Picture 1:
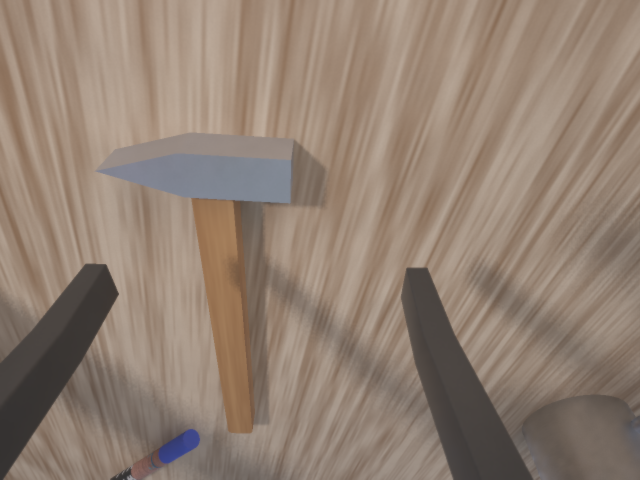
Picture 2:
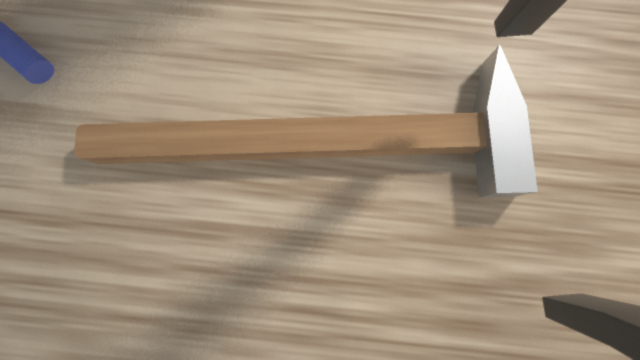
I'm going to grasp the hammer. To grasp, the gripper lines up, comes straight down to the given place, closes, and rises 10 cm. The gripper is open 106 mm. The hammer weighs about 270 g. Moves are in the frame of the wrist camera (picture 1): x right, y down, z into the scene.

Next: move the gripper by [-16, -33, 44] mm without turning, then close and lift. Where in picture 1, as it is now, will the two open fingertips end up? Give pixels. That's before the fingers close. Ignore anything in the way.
[127, 200] and [351, 203]

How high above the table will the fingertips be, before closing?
12 mm

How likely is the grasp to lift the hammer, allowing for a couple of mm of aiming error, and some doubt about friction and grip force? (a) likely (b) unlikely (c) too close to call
a

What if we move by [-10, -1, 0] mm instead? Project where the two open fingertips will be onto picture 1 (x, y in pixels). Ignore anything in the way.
[84, 276] and [374, 279]
